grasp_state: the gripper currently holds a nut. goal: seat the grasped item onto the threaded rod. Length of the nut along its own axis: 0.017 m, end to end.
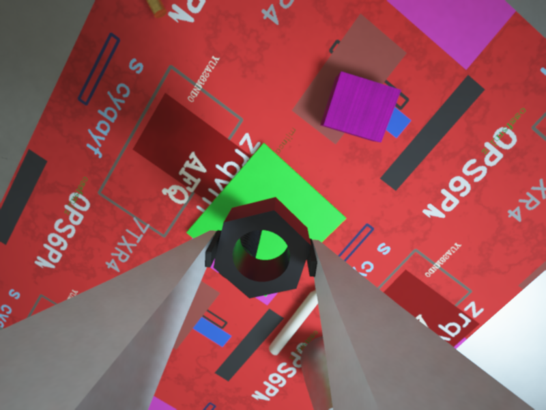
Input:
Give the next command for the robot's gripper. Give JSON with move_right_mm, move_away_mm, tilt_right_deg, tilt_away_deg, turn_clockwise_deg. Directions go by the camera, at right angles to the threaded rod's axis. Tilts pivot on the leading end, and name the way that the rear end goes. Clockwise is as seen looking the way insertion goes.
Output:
{"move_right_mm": -9.6, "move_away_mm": 23.4, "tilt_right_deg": -1, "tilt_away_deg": -2, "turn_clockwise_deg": 0}
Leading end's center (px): (264, 237)
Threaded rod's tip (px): (233, 263)
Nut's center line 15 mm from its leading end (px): (261, 254)
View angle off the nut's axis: 25 deg
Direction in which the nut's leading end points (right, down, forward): [0.04, -0.30, 0.95]
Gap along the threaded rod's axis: 14.1 mm
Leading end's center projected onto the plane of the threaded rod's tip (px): (266, 226)
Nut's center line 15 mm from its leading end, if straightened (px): (261, 252)
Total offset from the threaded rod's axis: 25.3 mm
